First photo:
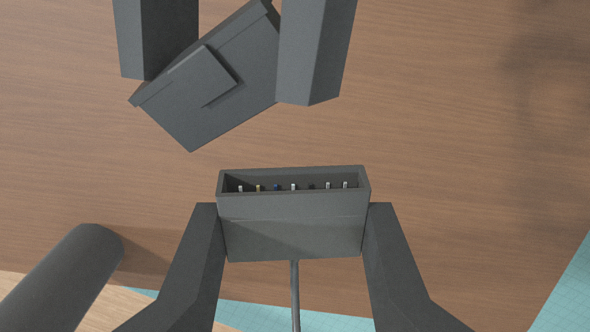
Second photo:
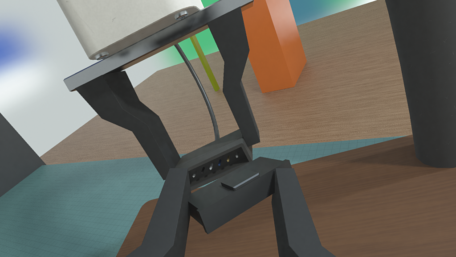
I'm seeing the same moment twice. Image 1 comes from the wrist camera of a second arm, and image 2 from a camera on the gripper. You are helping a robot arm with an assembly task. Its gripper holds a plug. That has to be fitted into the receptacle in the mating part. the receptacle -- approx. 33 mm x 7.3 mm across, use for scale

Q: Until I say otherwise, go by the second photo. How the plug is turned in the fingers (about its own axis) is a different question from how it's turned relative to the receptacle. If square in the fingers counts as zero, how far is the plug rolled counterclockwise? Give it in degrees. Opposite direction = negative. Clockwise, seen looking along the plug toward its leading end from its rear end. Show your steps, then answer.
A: Across its leading end, its midline runs from [186, 206] to [262, 164]
Square in the fingers, that would run from [183, 188] to [264, 179]
So it's rolled about 21° counterclockwise
=> 21
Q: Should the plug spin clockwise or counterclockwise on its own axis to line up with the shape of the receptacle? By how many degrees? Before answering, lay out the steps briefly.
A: Across its leading end, its midline runs from [186, 206] to [262, 164]
Matched to the receptacle, that would run from [189, 212] to [259, 158]
So it's rolled about 9° clockwise
=> 9° counterclockwise
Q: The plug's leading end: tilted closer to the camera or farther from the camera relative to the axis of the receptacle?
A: farther
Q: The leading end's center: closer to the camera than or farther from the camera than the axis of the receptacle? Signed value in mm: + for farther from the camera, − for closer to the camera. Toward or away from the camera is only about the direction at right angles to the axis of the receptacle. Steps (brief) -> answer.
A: The second photo: leading end at [227, 184], receptacle at [210, 170]
The first photo: leading end at [249, 112], receptacle at [293, 179]
Let g be the gap along the axis, d the offset away from the second photo's camera, and s the offset to the right in the second photo
s ≈ 7.6 mm
In the second photo it looks 2.8 mm out along the axis: 0.44 g + 0.9 d - 0.07 s = 2.8
In the first photo it looks 14.1 mm out along the axis: 0.76 g + 0.51 d + 0.4 s = 14.1
Solving: g = 18.0 mm, d = -5.1 mm
=> -5.1
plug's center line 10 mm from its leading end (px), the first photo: [216, 75]
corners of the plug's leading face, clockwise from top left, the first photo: [199, 135], [315, 66], [313, 82], [190, 153]
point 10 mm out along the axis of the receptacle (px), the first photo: [292, 145]
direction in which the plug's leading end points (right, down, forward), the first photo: [0.57, 0.65, 0.51]
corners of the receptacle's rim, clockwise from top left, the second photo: [172, 178], [241, 146], [249, 161], [181, 192]
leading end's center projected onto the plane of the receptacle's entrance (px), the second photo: [230, 164]
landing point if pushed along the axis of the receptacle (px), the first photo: [255, 178]
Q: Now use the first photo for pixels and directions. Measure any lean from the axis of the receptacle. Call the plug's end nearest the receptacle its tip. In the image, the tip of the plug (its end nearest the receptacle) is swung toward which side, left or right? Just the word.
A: right
